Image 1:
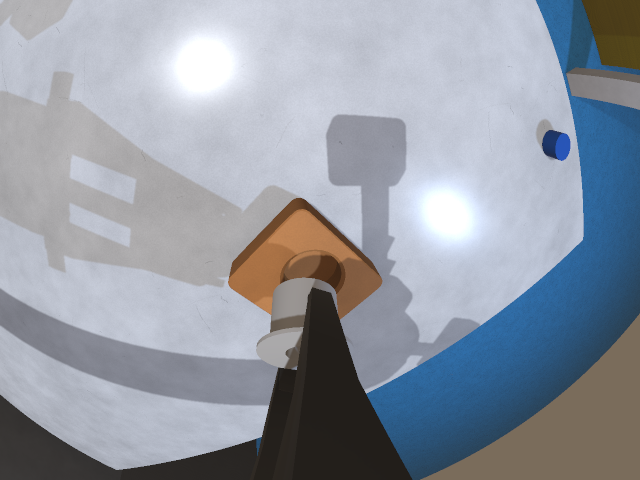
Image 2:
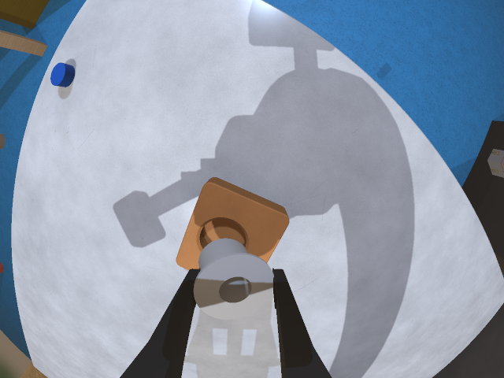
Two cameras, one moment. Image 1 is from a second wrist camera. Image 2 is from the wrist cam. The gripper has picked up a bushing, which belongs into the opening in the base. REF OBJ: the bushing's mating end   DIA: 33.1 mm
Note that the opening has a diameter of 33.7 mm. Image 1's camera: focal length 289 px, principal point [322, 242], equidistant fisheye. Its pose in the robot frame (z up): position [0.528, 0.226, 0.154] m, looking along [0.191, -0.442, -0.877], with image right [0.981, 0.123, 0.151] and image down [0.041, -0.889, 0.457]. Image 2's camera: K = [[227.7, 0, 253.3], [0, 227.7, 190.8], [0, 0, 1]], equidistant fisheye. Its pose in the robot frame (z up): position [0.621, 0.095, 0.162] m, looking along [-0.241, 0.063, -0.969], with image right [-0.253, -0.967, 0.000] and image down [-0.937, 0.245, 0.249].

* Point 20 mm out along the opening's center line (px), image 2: [218, 256]
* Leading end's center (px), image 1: [304, 297]
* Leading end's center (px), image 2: [223, 261]
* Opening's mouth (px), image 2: [222, 242]
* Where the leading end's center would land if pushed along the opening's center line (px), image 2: [226, 249]
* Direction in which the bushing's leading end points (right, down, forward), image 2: [-0.31, -0.23, 0.92]
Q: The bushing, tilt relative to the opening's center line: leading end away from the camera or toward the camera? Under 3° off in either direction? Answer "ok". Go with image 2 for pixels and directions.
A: Away
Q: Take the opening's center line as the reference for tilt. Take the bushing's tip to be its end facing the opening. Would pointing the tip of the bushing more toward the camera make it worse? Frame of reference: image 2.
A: No
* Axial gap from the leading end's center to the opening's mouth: 1.60 cm
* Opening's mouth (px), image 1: [313, 278]
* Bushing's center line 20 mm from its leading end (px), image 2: [230, 278]
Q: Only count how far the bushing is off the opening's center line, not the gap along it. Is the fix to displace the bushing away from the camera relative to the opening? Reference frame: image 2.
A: No
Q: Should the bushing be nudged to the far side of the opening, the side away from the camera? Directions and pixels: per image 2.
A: No
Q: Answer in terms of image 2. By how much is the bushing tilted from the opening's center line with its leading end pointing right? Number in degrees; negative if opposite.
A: -17.1
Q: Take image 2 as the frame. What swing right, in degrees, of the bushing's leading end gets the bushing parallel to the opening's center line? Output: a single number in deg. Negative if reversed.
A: 17.1
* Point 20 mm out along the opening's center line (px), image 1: [317, 300]
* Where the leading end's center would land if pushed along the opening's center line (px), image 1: [301, 280]
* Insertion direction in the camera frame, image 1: [-0.15, -0.46, 0.88]
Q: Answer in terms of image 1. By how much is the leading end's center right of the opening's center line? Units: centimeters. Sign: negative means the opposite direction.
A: -0.64
